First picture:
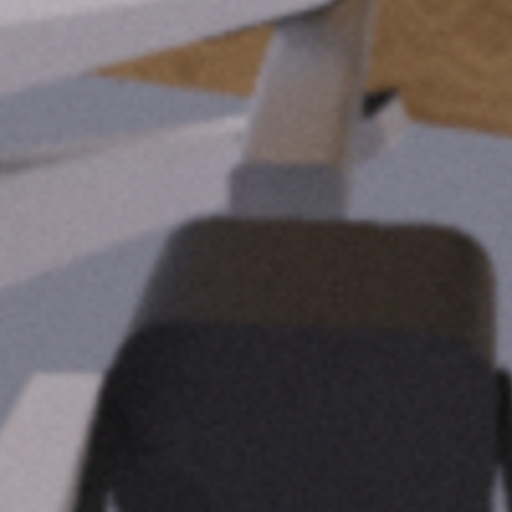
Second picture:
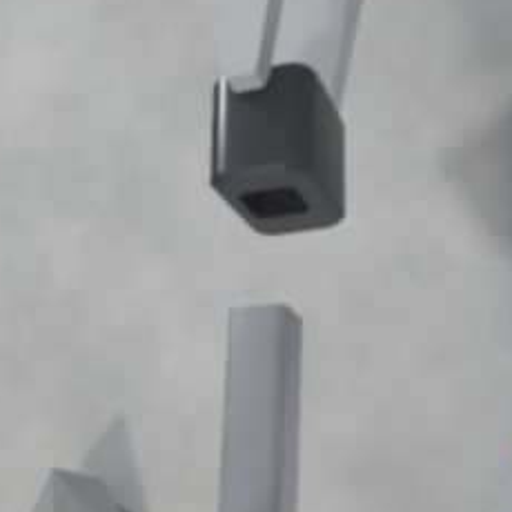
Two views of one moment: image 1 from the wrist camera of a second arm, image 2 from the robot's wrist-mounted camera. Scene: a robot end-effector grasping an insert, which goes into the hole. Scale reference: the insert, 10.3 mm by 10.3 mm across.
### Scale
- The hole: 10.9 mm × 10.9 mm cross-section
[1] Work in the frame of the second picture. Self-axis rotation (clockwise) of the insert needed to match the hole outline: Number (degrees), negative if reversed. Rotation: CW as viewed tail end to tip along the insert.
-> 0

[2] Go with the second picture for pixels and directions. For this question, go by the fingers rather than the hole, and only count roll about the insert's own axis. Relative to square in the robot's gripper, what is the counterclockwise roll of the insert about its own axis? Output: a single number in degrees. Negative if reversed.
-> +23

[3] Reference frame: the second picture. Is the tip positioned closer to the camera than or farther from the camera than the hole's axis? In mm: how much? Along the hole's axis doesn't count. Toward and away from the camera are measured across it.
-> Closer, 4 mm

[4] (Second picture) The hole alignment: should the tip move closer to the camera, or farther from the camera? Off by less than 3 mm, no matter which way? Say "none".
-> Farther

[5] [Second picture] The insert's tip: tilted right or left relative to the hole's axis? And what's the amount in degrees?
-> Right, 1 degree

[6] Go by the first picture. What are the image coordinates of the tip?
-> (285, 216)

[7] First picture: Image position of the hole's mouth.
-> (307, 322)

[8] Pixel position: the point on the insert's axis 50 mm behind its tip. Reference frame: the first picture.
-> (323, 44)

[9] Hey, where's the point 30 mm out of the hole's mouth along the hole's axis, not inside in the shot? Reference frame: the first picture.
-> (337, 180)

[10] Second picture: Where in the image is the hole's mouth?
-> (274, 203)

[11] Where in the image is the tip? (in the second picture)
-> (266, 315)

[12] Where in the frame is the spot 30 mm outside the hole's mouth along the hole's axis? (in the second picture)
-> (271, 368)

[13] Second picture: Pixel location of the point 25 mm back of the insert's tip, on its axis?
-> (260, 466)

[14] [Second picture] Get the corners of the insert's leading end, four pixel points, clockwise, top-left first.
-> (225, 308), (284, 302), (306, 322), (250, 327)

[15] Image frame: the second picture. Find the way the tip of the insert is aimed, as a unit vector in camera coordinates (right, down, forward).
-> [0.04, -0.97, 0.24]

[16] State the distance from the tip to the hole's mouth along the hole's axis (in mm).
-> 22 mm

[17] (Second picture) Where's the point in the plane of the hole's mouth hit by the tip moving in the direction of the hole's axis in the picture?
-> (268, 193)

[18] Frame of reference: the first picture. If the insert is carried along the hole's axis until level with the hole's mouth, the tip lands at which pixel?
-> (255, 325)

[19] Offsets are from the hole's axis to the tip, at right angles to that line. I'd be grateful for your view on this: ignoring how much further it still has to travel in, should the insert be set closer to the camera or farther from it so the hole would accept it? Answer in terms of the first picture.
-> closer

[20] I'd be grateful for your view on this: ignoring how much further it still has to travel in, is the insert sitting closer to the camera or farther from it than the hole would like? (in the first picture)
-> farther
